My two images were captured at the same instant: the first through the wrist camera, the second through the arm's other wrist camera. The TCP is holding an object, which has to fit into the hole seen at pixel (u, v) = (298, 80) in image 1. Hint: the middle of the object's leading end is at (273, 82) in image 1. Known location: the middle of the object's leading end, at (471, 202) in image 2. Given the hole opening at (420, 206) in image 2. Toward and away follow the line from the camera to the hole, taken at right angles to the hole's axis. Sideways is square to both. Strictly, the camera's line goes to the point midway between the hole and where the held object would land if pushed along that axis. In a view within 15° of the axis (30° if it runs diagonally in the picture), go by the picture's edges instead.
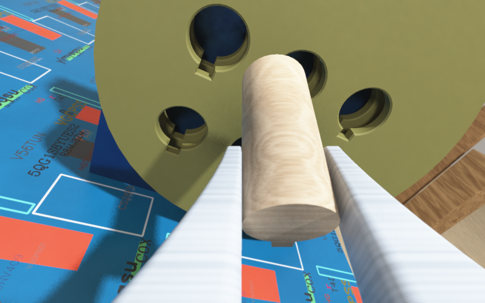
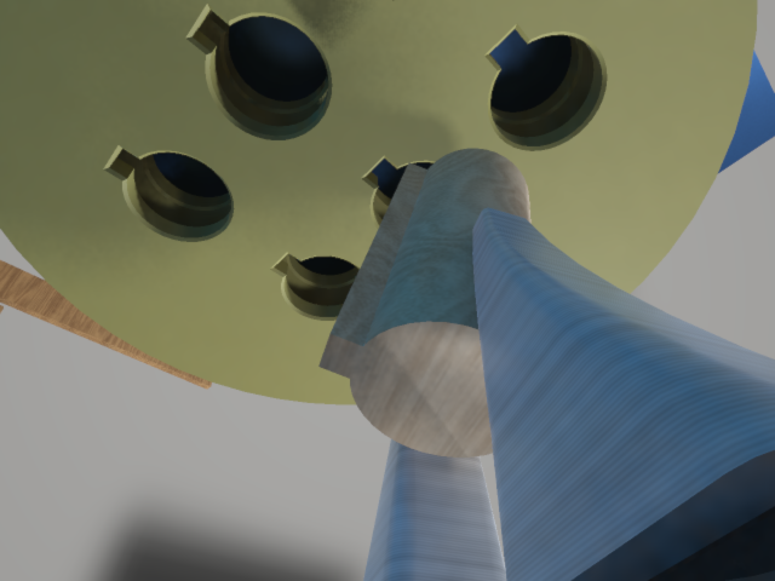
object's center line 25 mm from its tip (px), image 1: (277, 118)
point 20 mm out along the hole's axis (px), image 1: (306, 93)
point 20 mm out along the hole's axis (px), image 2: (427, 242)
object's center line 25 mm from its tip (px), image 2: (465, 245)
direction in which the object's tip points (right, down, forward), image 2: [0.20, -0.57, 0.79]
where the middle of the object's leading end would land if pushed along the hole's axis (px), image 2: (459, 166)
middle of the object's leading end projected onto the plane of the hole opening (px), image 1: (268, 68)
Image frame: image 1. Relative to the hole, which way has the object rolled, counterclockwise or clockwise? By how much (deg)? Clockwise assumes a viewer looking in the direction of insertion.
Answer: 26.0 degrees counterclockwise
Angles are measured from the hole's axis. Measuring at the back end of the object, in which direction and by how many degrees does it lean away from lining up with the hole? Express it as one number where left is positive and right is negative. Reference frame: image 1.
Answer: +9.3°
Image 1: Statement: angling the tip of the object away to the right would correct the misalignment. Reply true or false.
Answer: false
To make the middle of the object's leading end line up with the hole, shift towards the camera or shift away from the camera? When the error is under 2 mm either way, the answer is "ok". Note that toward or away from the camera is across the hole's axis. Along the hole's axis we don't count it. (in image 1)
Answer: away
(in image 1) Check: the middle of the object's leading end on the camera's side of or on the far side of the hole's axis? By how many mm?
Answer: 14.4 mm to the camera's side
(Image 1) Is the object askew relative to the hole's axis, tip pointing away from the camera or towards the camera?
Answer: towards
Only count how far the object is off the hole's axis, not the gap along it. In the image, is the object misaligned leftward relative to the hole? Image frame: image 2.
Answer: No
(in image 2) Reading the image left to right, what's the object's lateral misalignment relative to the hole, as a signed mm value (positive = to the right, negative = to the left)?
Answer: +15.6 mm
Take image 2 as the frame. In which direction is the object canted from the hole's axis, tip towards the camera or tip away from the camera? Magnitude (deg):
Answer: 10.8 degrees away
